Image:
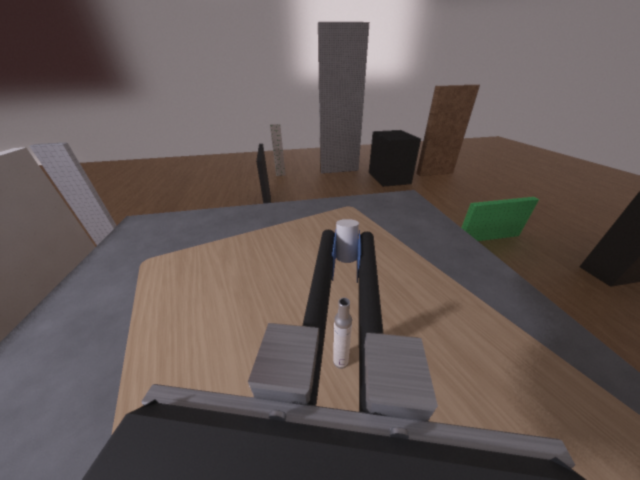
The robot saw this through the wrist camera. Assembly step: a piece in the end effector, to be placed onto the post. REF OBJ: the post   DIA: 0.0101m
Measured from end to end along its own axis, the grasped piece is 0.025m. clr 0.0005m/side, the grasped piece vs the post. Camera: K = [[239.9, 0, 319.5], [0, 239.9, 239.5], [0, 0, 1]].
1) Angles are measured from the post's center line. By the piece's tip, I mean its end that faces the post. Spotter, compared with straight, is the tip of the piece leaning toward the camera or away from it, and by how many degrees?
Toward the camera, 11°

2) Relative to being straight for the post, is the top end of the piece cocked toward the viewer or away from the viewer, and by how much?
Away from the viewer, 11°

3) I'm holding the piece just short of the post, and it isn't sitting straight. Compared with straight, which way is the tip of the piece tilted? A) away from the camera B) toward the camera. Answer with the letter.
B

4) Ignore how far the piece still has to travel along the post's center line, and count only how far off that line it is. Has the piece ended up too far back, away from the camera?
No

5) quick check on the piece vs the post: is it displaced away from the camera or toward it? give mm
toward the camera, 15.3 mm

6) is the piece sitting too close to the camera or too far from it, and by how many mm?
too close to the camera, 15.3 mm
